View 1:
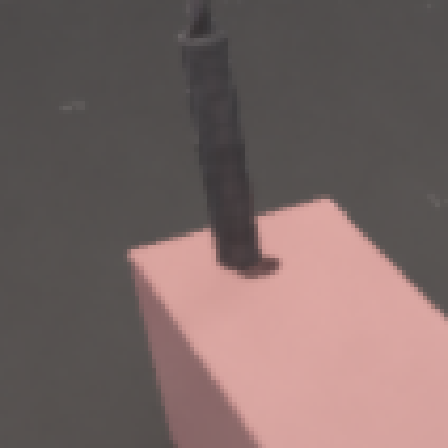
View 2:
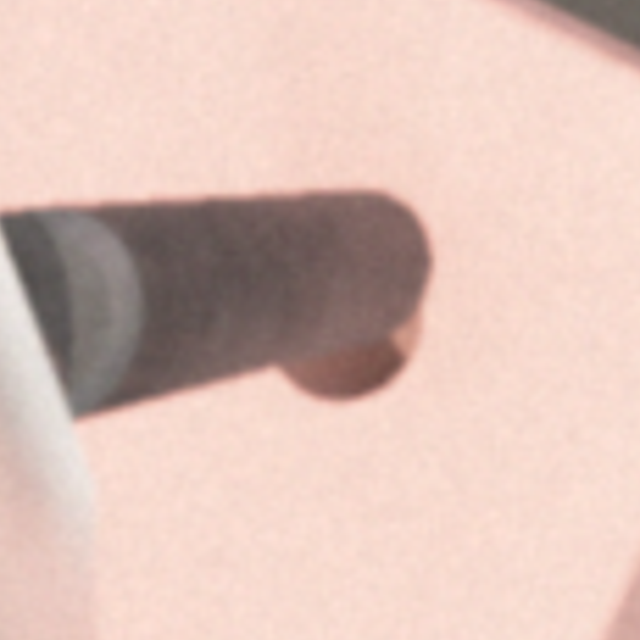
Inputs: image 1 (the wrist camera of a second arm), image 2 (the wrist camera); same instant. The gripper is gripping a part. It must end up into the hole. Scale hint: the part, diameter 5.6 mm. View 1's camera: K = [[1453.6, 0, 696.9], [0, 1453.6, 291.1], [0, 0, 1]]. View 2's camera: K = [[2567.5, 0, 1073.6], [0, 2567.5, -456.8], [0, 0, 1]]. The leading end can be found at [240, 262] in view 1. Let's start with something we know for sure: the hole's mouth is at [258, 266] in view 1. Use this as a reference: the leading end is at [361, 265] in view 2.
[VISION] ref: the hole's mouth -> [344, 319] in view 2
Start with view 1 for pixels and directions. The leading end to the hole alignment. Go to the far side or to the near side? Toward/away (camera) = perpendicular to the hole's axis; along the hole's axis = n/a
far side
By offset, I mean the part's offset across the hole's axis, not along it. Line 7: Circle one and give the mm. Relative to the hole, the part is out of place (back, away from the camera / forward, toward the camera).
Forward, toward the camera, 1 mm
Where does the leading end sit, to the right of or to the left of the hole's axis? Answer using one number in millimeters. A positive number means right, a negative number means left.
-2
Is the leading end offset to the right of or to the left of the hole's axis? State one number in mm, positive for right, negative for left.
-2
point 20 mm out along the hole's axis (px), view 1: [232, 124]
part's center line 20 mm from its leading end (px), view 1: [216, 117]
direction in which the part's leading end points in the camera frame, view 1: [-0.01, 0.87, 0.50]
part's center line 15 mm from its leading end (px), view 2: [228, 286]
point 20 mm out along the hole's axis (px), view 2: [158, 350]
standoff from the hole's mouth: 1 mm
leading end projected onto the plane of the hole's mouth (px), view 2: [371, 264]
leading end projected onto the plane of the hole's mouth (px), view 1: [241, 271]
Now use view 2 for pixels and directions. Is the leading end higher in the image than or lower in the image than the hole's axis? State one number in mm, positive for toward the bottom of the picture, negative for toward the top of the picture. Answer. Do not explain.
-2
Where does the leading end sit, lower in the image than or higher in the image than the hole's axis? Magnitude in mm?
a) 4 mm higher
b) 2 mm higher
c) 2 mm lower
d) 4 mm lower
b
